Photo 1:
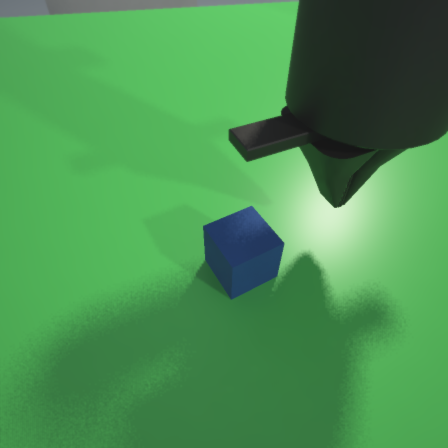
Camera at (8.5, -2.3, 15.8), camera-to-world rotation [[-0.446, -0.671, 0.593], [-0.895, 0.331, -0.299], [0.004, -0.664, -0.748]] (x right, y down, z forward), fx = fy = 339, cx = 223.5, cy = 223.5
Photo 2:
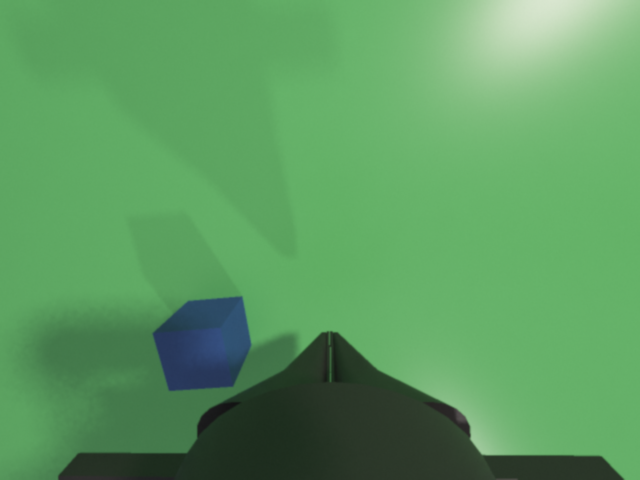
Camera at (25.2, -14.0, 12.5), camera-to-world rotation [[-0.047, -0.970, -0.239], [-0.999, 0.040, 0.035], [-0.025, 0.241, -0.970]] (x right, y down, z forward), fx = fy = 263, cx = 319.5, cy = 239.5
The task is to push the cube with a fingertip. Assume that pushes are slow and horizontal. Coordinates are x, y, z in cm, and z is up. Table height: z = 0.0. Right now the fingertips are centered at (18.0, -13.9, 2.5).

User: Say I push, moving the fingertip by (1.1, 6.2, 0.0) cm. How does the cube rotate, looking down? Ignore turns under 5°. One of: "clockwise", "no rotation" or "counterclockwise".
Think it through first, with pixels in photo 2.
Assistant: The push goes from (329, 344) to (186, 326).
In photo 2, it goes mostly left.
The center of mass is at (208, 339). Projected to the push's height, it's at (198, 354).
The push's line passes above the center of mass.
Pushing left, above the center of mass, turns it counterclockwise.
Answer: counterclockwise

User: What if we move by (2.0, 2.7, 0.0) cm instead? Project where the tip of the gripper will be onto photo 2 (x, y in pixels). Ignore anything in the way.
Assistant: (264, 305)

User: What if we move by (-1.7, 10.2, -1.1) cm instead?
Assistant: (129, 365)

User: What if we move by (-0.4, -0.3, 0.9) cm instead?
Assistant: (339, 367)

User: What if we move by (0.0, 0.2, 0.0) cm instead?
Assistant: (325, 345)
